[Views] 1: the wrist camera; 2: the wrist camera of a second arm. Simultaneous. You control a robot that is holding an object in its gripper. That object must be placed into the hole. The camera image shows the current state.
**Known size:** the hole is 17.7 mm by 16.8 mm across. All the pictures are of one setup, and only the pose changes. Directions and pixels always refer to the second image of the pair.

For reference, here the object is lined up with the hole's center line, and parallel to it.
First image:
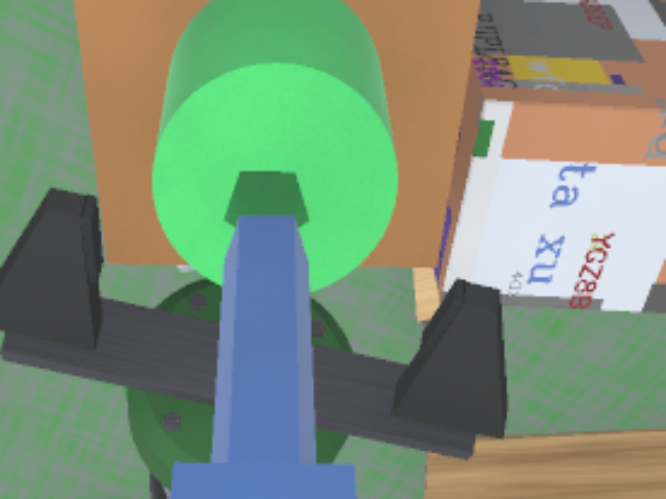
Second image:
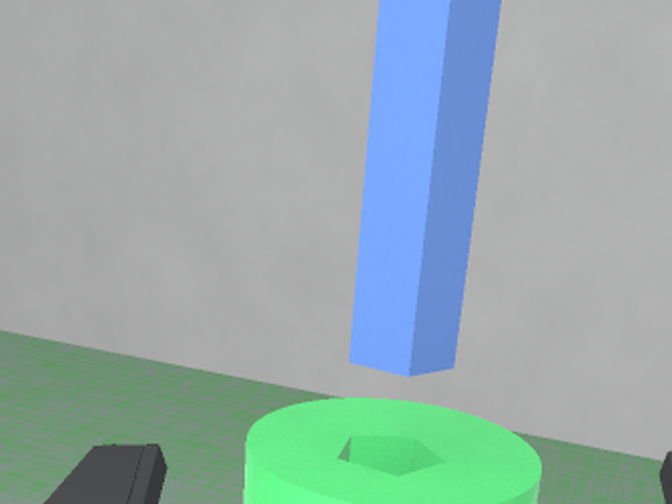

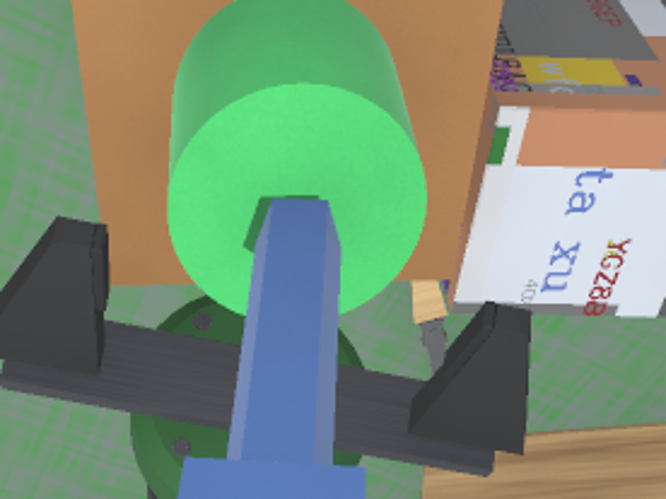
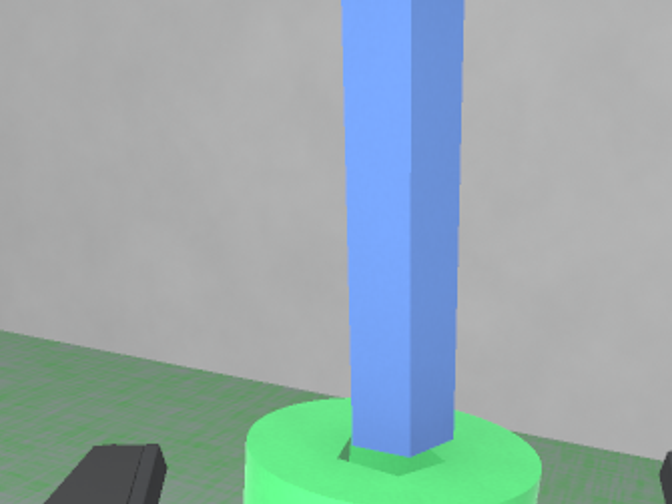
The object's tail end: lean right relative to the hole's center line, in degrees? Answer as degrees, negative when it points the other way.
-6

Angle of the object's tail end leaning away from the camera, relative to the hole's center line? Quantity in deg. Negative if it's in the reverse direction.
-2

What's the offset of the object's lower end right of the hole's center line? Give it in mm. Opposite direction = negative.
1.6

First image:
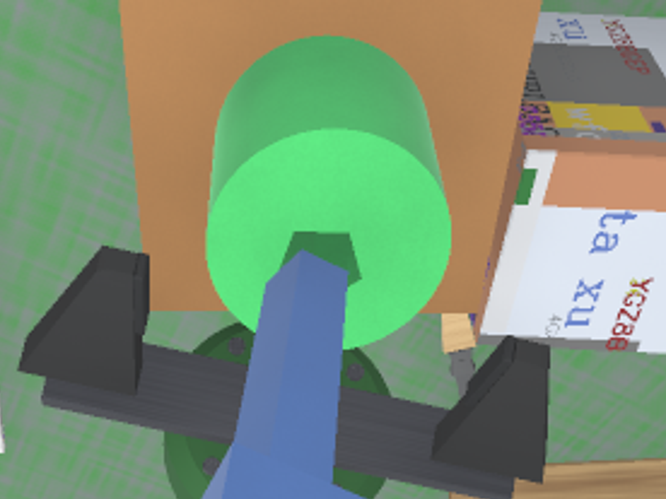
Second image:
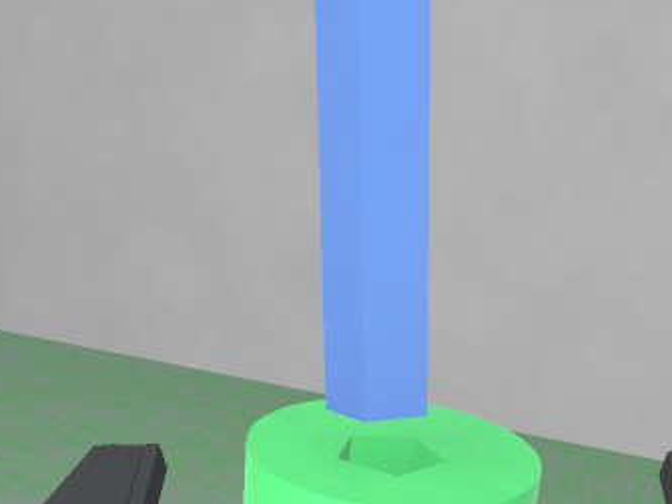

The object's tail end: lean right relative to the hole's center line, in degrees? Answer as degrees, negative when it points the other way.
-6

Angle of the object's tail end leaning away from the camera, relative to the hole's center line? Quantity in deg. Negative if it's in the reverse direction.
4

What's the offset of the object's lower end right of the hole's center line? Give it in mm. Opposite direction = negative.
-2.2

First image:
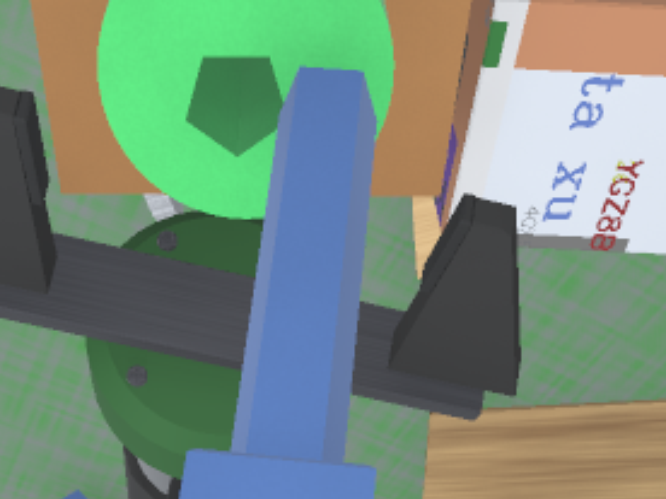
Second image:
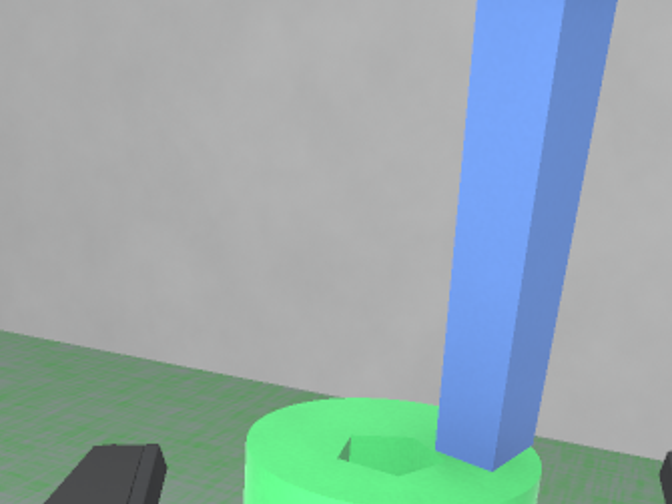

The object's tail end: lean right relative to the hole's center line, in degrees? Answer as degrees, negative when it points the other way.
-1

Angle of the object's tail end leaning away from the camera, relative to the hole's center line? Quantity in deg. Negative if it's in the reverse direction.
-20

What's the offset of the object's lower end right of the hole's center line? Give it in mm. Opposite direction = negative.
14.6

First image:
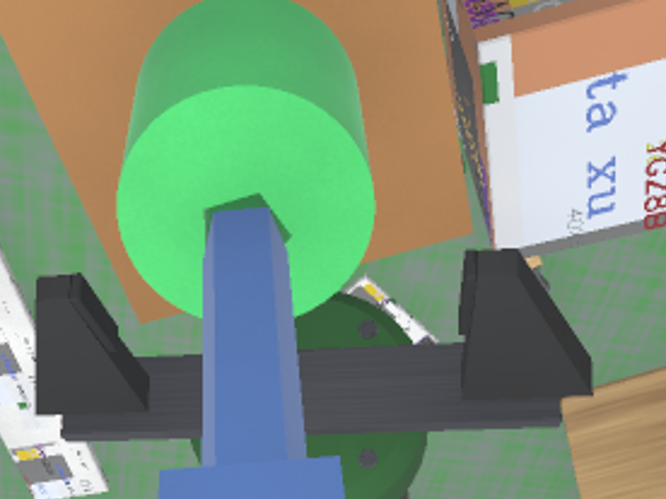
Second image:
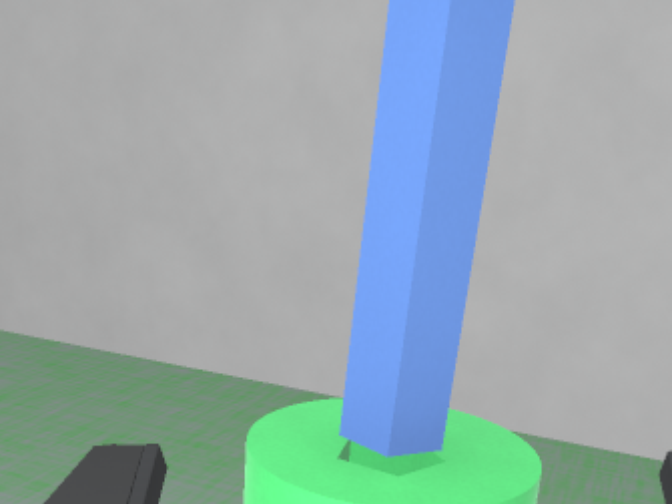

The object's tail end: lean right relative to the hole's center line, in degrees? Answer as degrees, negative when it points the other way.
2

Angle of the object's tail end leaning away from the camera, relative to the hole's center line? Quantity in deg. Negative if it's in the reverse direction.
-1

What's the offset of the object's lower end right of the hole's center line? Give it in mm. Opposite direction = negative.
0.1

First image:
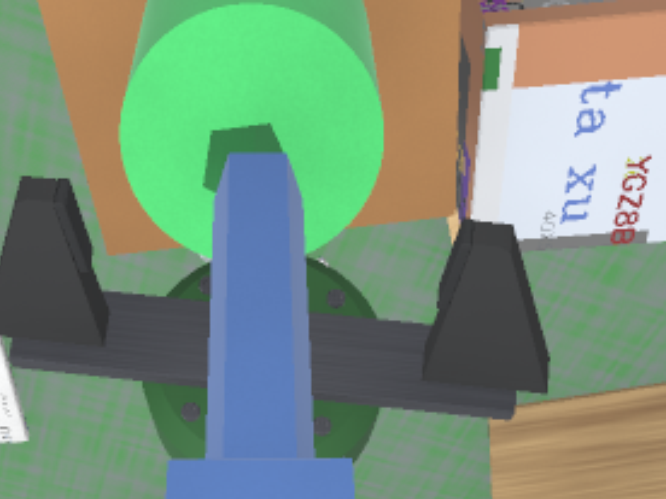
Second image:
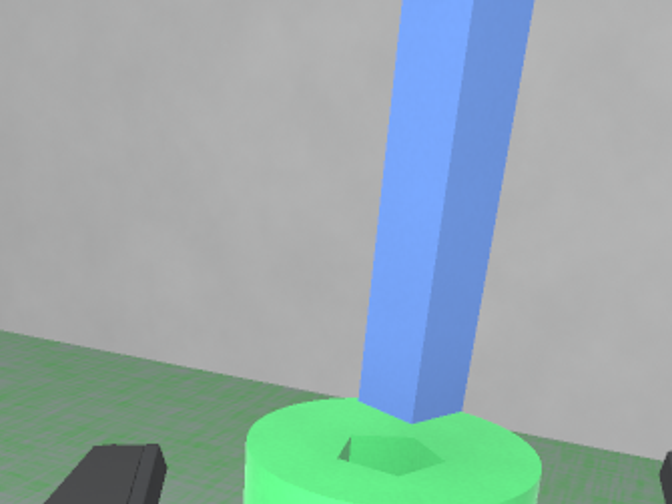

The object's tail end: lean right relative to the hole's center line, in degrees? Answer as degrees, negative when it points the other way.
1

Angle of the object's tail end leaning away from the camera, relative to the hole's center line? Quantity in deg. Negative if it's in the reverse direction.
-8

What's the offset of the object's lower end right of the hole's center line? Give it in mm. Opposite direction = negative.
2.3
